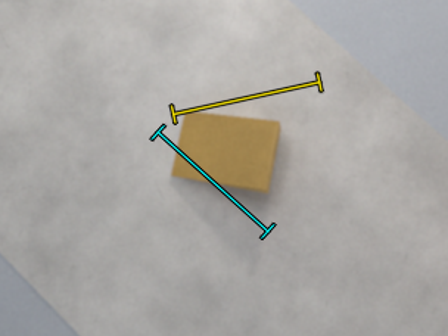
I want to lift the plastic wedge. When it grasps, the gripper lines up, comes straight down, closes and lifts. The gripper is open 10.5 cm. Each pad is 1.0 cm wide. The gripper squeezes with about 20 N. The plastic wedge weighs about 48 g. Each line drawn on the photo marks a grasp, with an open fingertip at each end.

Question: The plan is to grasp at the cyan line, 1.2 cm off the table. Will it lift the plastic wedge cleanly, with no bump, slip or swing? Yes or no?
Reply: No
